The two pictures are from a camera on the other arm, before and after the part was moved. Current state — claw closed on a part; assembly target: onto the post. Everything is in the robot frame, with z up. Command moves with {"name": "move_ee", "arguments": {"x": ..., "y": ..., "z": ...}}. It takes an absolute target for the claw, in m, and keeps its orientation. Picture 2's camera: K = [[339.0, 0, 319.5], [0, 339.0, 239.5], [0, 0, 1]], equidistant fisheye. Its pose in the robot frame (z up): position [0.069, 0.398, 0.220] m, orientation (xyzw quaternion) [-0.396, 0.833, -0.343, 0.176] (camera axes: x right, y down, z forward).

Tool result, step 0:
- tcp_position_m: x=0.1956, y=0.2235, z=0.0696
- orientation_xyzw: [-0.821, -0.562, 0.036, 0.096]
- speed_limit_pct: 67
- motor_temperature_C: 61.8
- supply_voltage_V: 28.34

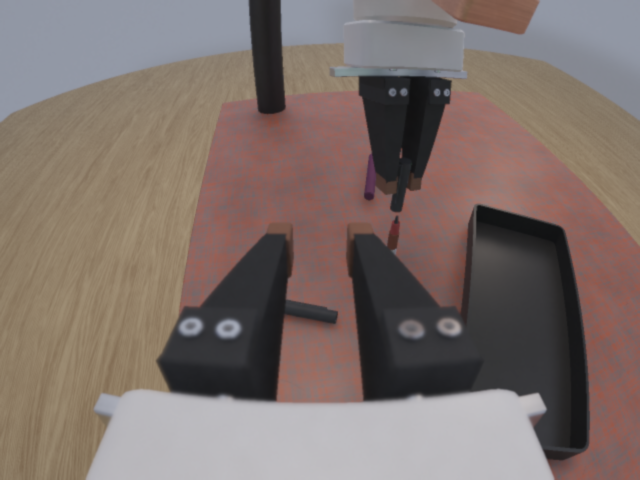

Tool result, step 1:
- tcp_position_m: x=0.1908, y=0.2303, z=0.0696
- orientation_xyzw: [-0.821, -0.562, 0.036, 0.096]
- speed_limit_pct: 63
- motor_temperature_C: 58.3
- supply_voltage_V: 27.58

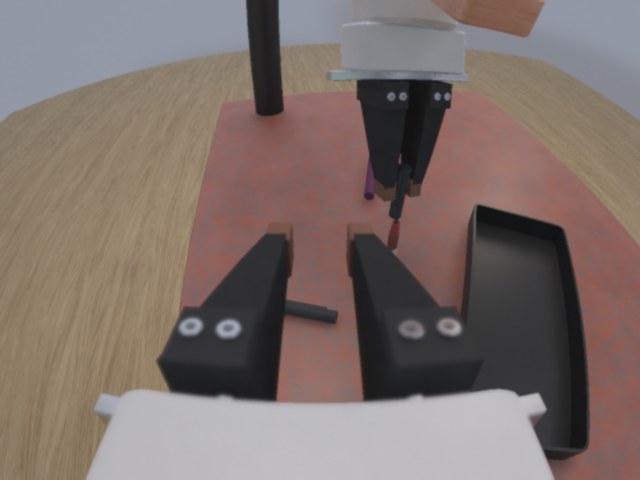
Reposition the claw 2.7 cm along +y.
{"name": "move_ee", "arguments": {"x": 0.1908, "y": 0.2573, "z": 0.0696}}

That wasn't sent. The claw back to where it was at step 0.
{"name": "move_ee", "arguments": {"x": 0.1956, "y": 0.2235, "z": 0.0696}}

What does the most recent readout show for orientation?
[-0.821, -0.562, 0.036, 0.096]
